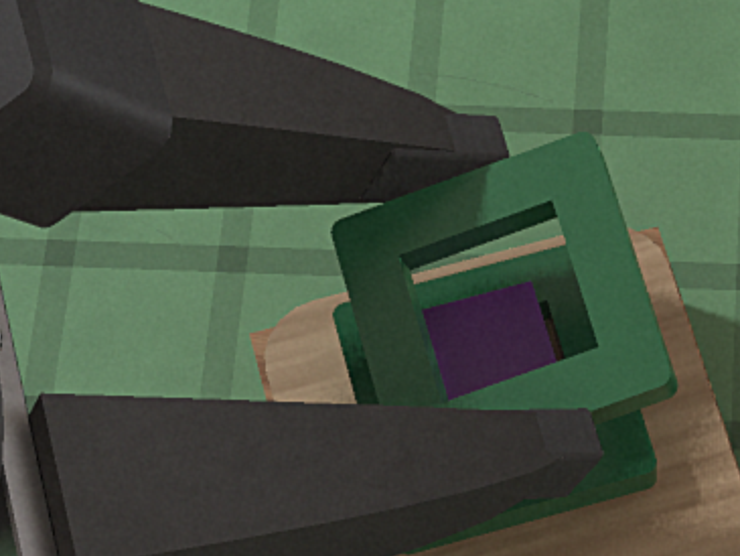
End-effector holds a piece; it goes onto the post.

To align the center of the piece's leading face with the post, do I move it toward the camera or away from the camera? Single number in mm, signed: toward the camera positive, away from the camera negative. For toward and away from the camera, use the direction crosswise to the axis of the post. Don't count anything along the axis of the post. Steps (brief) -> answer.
Bottom at [507, 315], post at [486, 351]
Gap along the axis ≈ 8.3 mm
Pushed straight on, it lands at [510, 336]
Its miss has a component of 10.9 px away from the camera
Scale that way ≈ 4.98 px/mm
Offset = 10.9 / 4.98 = 2.2 mm
Answer: 2.2
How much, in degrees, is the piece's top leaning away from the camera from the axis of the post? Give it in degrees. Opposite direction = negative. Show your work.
Bottom at [507, 315]
10 mm back along its center line: [494, 296]
If it were straight, that would be at [504, 288]
The difference has a component of 5.4 px toward the camera
At about 5.13 px/mm, that's 5.4 / 5.13 = 1.1 mm
Its top leans asin(1.1 / 10) = 6° that way, so its bottom points away from the camera
Answer: -6
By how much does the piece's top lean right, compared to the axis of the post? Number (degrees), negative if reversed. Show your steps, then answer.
Bottom at [507, 315]
10 mm back along its center line: [494, 296]
If it were straight, that would be at [504, 288]
The difference has a component of 10.9 px left
At about 5.79 px/mm, that's 10.9 / 5.79 = 1.9 mm
Its top leans asin(1.9 / 10) = 11° that way, so its bottom points right
Answer: -11
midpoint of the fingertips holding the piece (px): [531, 303]
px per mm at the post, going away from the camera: 5.0
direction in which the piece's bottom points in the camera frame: [0.16, 0.26, 0.95]
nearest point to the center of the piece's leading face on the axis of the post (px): [483, 330]
